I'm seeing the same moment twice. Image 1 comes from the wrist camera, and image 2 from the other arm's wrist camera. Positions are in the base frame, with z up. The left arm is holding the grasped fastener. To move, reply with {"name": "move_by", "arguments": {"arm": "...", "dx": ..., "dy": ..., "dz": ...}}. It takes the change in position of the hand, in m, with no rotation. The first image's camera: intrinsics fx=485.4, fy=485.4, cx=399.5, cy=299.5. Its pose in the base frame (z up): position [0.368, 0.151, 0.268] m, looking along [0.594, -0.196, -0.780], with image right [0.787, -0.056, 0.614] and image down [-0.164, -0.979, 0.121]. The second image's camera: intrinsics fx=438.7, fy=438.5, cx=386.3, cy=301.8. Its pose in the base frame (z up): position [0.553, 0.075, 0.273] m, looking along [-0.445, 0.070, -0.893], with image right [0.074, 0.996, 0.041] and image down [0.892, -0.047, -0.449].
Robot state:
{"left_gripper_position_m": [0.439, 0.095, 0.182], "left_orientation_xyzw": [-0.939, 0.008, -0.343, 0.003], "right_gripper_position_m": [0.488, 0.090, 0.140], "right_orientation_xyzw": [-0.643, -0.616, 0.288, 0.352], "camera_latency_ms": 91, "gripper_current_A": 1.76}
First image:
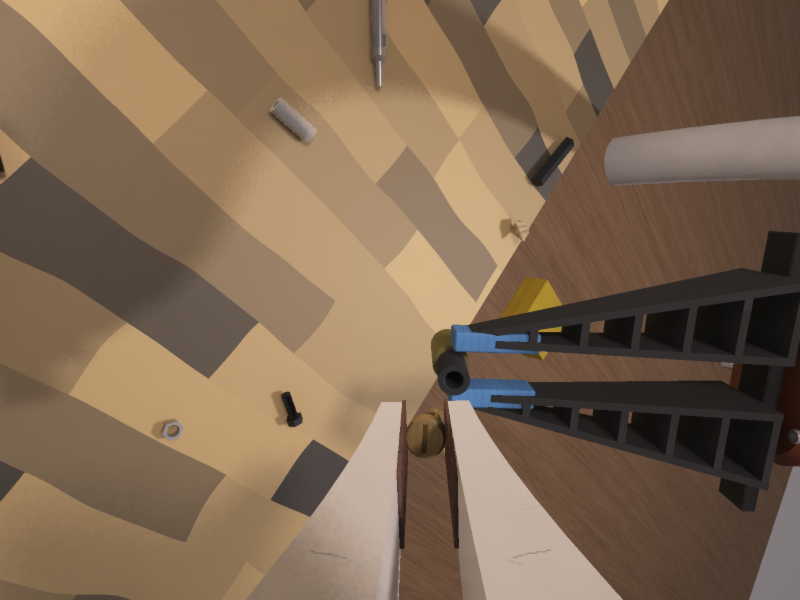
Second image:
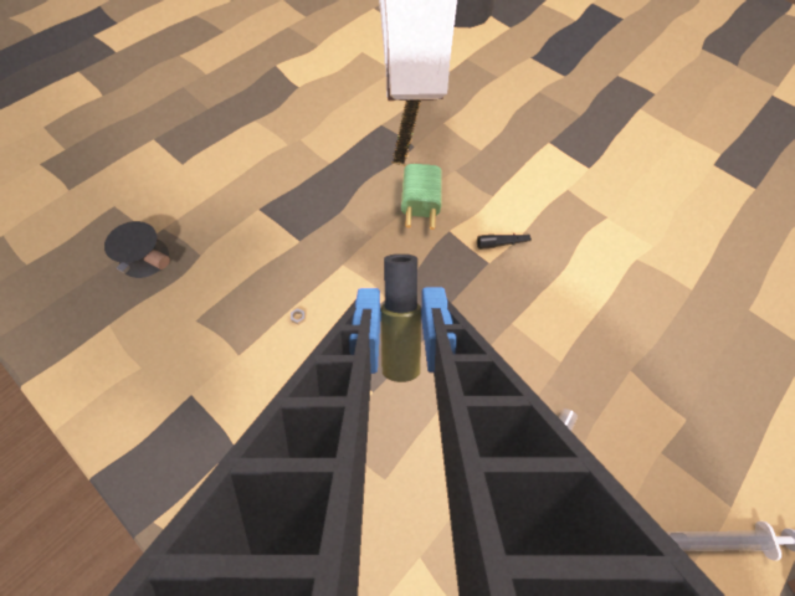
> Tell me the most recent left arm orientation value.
[-0.939, 0.008, -0.343, 0.003]
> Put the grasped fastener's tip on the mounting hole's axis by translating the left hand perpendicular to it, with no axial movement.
{"name": "move_by", "arguments": {"arm": "left", "dx": 0.006, "dy": 0.000, "dz": 0.005}}
